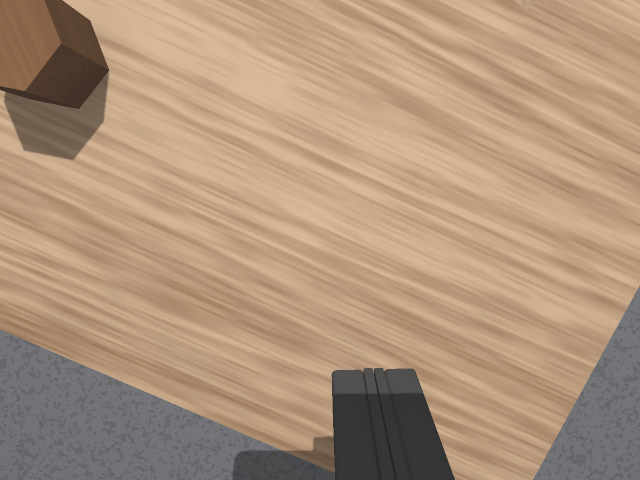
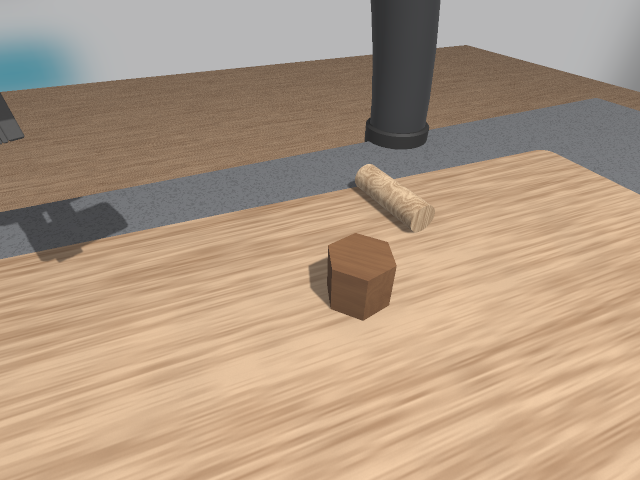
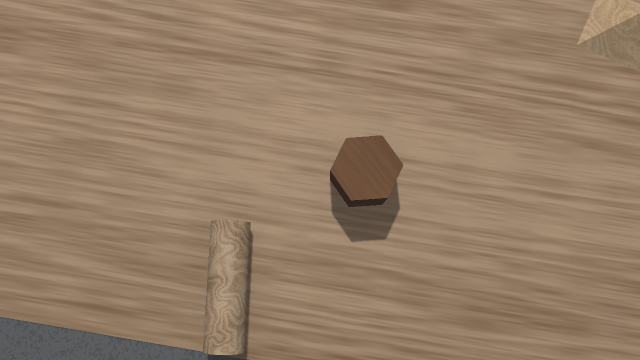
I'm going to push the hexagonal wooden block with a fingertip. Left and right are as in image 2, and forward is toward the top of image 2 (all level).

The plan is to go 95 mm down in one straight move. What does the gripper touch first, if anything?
Nothing
